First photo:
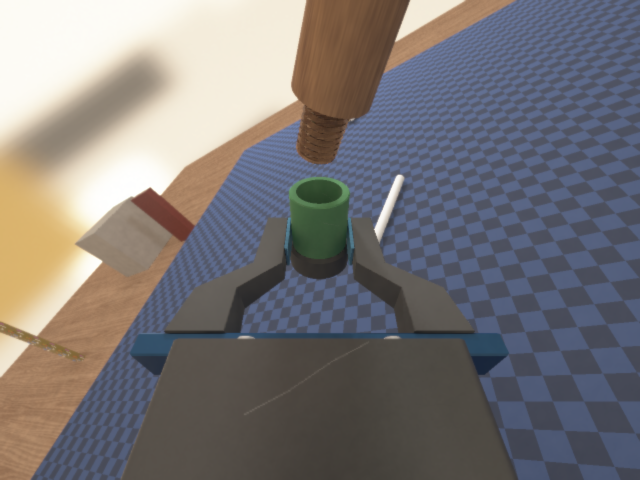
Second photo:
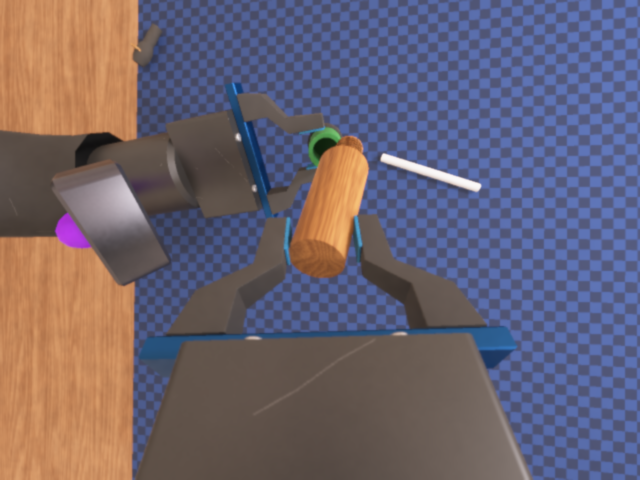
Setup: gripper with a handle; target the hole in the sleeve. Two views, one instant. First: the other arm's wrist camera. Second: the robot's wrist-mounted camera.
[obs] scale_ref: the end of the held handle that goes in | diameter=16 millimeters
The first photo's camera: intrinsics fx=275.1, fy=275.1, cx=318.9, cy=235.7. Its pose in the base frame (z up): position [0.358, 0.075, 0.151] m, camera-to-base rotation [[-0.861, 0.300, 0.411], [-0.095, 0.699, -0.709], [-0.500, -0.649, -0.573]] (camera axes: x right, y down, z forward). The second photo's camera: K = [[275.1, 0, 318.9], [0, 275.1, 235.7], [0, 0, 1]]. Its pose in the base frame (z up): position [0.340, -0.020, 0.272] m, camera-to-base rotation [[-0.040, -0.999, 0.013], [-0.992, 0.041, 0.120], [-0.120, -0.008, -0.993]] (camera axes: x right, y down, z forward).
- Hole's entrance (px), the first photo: (319, 190)
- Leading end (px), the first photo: (315, 151)
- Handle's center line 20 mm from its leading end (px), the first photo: (329, 101)
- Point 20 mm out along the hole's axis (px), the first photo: (319, 135)
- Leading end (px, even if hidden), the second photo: (349, 148)
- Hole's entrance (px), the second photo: (326, 151)
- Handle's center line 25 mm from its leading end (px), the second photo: (342, 171)
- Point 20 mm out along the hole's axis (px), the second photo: (326, 159)
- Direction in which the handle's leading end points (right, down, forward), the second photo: [0.22, -0.69, 0.69]
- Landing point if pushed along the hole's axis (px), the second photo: (348, 145)
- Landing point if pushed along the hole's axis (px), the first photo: (316, 172)
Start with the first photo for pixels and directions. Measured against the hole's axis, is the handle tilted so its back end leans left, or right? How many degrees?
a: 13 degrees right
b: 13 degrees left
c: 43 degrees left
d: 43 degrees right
a
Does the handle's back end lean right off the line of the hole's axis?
Yes
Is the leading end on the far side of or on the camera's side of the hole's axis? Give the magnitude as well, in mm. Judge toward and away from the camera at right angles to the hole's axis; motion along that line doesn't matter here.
13.7 mm to the far side
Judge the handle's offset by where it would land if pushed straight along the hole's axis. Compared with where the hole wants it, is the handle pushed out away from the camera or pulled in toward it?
Pushed out
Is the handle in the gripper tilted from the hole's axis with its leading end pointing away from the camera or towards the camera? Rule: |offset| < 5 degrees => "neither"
Away
